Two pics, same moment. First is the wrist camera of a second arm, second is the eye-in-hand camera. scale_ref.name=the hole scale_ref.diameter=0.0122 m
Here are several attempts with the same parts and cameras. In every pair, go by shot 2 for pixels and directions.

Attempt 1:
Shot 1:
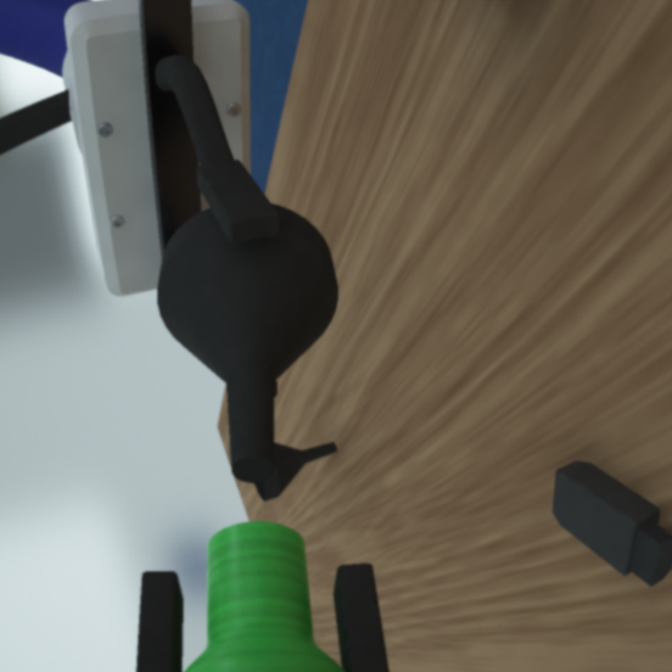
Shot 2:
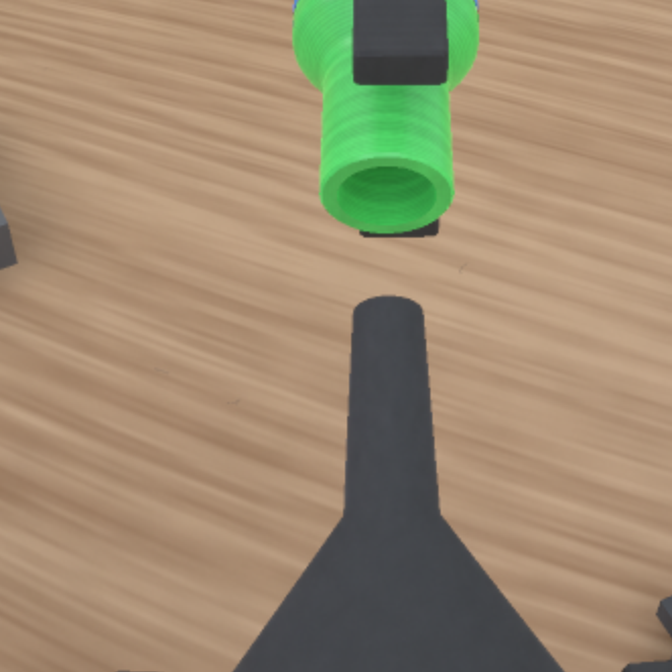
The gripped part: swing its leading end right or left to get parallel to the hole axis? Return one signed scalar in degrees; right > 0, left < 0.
0
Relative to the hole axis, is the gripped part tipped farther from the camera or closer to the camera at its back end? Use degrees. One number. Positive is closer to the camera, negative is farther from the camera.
0
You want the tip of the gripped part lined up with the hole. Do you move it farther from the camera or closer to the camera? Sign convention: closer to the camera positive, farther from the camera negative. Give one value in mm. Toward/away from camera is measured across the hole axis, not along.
0

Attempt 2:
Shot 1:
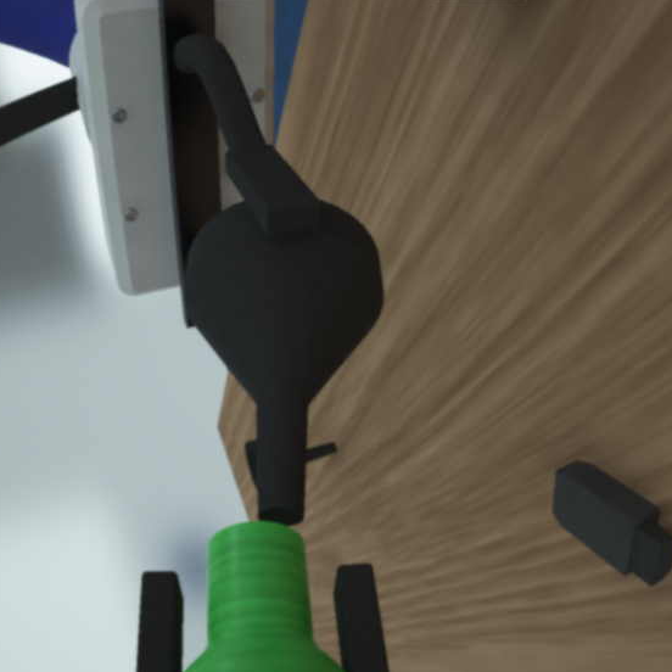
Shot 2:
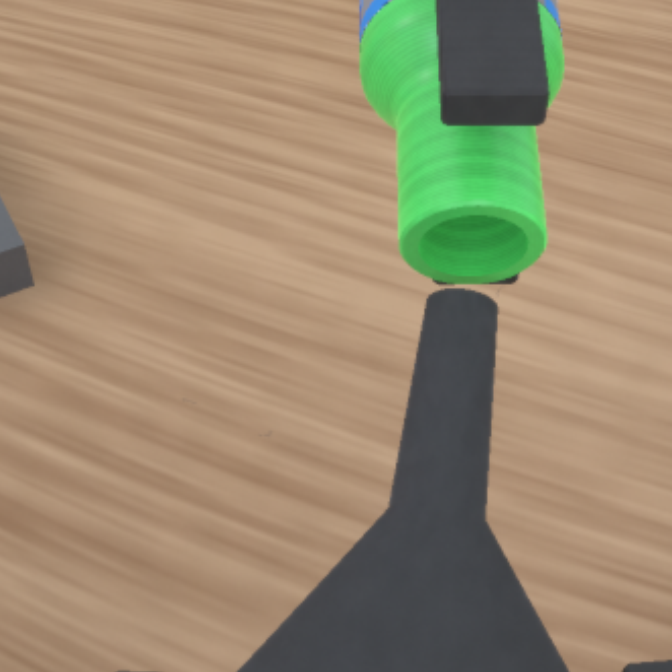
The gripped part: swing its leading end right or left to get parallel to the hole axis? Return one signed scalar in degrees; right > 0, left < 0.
-9
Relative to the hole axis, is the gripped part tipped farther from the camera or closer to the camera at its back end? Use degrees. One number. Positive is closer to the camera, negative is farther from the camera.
-3
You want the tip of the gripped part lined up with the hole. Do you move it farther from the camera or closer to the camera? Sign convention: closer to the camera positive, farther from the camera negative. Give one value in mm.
4

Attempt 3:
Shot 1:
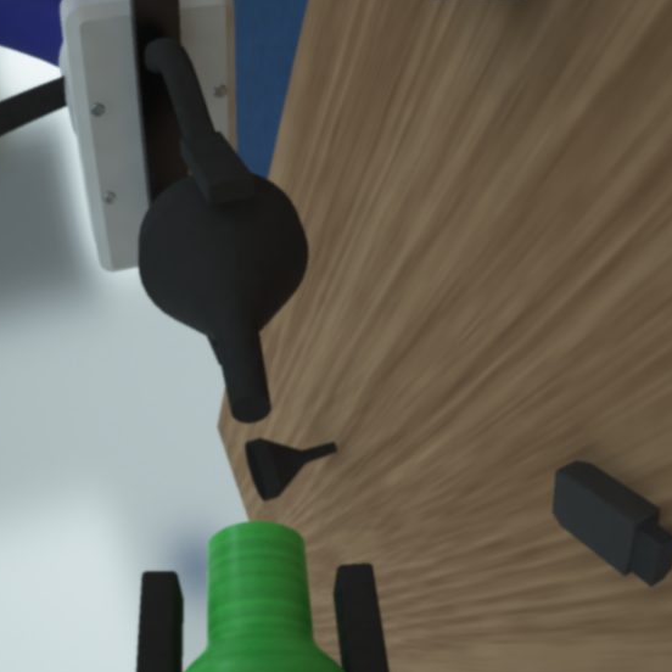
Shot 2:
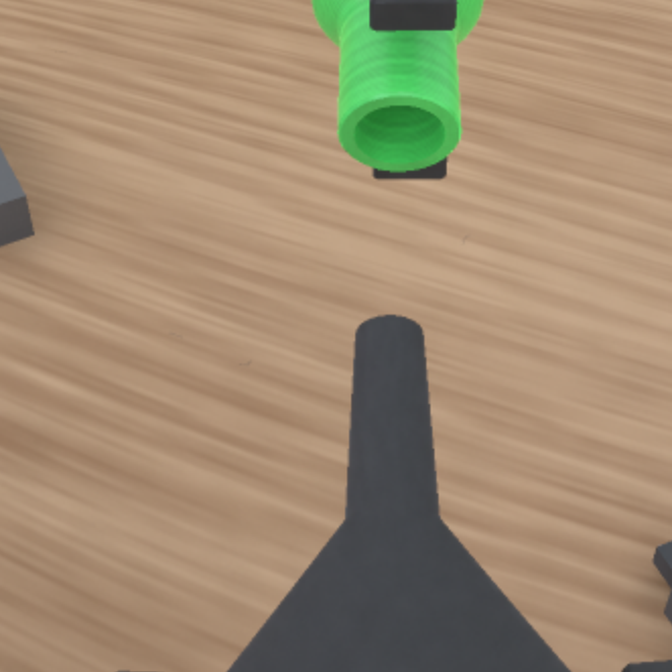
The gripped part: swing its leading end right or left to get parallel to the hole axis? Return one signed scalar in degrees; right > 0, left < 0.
0
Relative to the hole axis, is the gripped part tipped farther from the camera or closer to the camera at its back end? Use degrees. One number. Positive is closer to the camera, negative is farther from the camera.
7

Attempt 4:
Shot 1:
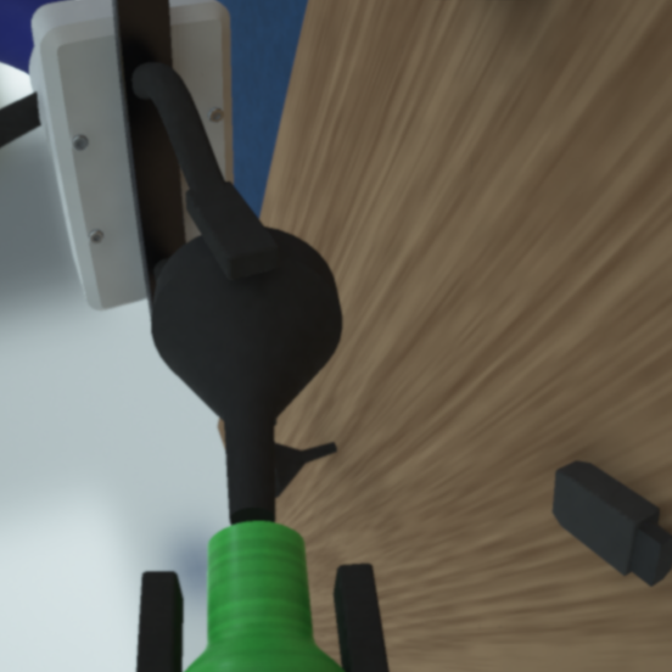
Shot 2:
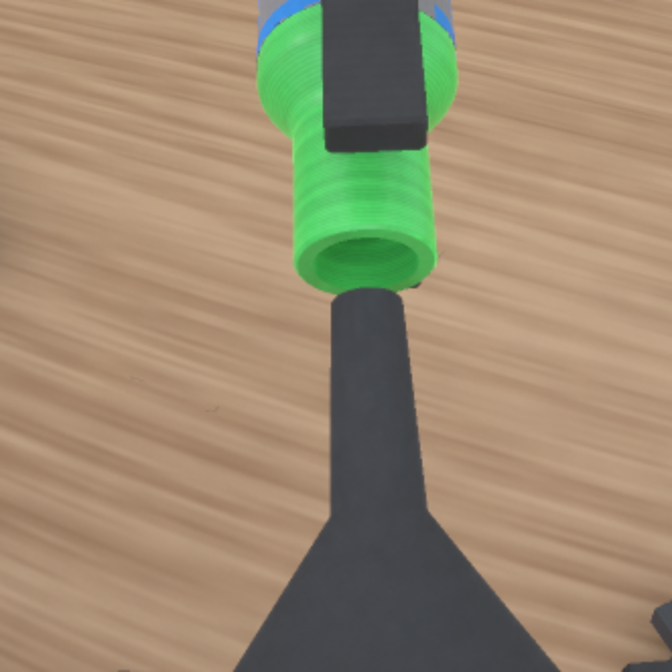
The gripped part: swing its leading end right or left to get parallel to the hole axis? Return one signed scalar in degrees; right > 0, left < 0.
0
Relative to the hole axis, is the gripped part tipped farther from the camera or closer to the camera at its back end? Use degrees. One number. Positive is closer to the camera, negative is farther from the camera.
0
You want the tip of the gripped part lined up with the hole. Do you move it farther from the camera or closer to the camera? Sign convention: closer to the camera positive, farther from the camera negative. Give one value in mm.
0
